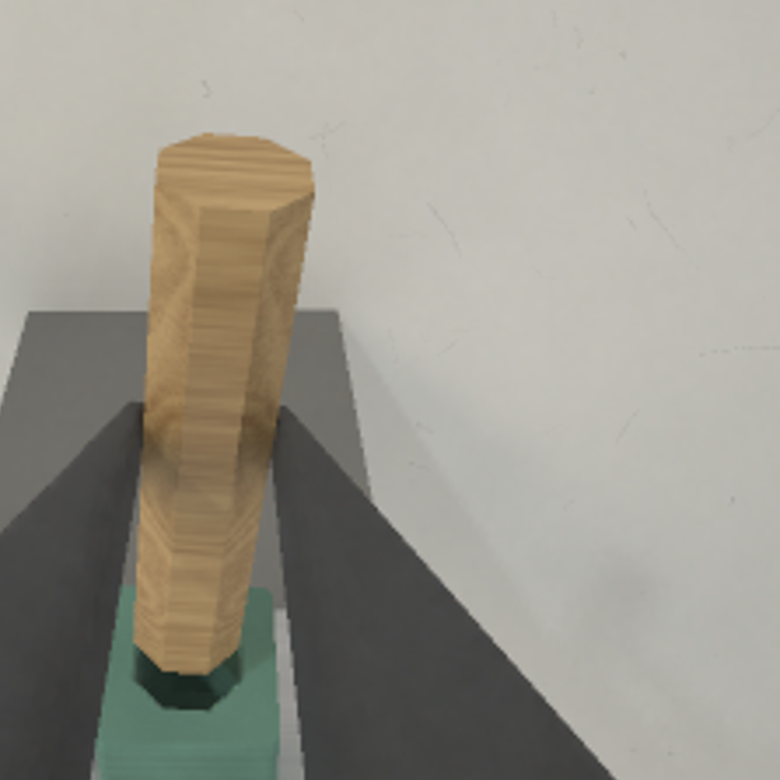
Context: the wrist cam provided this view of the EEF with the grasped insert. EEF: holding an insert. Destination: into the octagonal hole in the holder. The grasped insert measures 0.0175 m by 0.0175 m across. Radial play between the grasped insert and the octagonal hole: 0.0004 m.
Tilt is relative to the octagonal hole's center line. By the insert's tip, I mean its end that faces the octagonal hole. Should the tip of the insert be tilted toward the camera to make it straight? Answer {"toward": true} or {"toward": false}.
{"toward": true}
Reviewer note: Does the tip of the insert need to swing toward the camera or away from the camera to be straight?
The tip needs to swing 2° toward the camera.
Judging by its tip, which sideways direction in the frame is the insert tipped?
Left
